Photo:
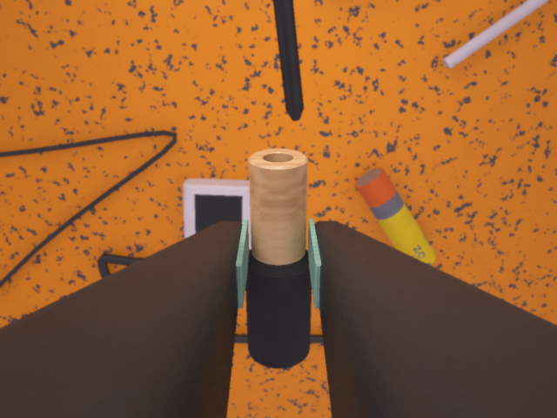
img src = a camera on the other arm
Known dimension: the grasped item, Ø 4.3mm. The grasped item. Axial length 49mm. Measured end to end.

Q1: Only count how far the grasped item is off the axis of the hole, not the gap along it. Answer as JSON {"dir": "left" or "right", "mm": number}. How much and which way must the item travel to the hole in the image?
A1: {"dir": "left", "mm": 3.7}

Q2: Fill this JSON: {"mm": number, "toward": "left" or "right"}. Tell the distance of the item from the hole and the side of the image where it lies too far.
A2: {"mm": 3.7, "toward": "right"}

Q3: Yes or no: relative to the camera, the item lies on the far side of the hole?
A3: Yes

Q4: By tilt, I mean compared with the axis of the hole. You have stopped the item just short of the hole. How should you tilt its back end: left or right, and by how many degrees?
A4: Right, 7°
